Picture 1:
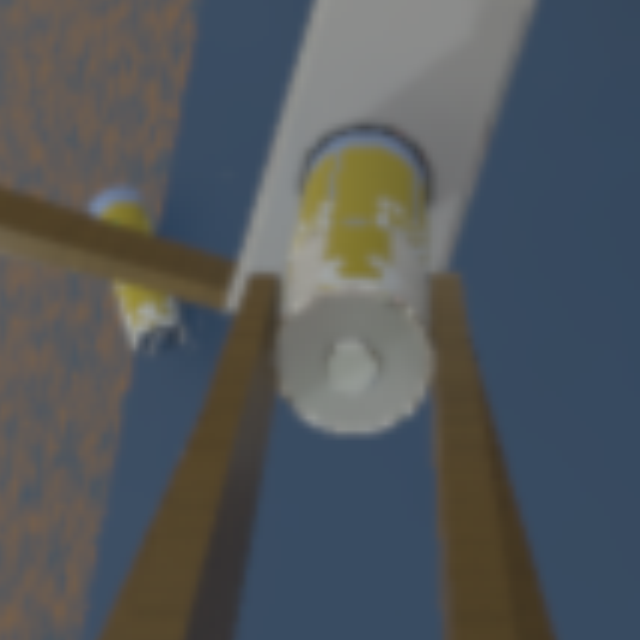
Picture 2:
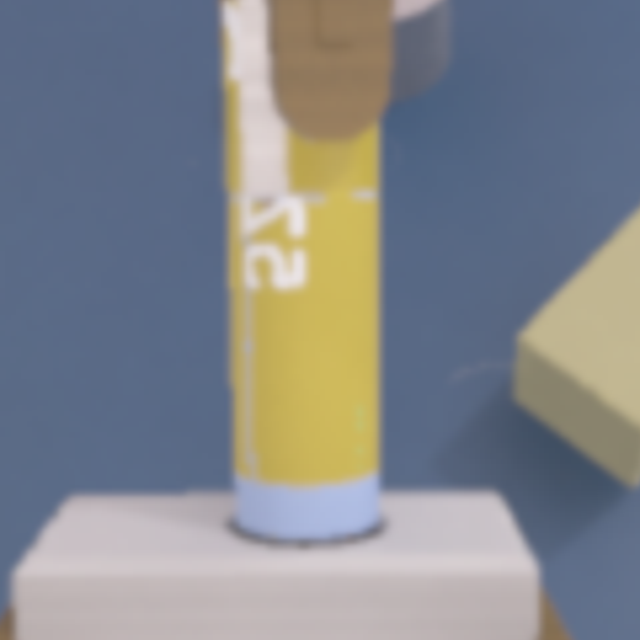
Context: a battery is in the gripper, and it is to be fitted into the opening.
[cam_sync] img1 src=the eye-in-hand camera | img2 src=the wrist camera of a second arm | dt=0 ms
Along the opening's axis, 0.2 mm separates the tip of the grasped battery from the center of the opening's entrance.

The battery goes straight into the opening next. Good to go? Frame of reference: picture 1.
Yes. It's lined up and straight, so push it straight in.
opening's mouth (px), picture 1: (365, 186)
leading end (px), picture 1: (365, 187)
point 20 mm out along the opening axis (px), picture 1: (360, 243)
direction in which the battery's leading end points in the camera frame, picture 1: [0.06, -0.28, 0.96]
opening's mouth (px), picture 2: (307, 523)
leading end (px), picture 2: (307, 521)
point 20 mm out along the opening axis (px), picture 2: (304, 326)
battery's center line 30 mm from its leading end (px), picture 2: (303, 220)
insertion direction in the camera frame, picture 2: [0.02, 0.97, 0.25]
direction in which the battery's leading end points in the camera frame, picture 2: [0.02, 0.97, 0.25]
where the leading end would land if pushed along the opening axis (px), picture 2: (307, 523)
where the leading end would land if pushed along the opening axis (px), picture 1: (365, 186)

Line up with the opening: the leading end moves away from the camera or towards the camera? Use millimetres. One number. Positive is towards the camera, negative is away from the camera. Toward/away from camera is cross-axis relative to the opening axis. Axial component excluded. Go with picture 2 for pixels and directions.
0.0
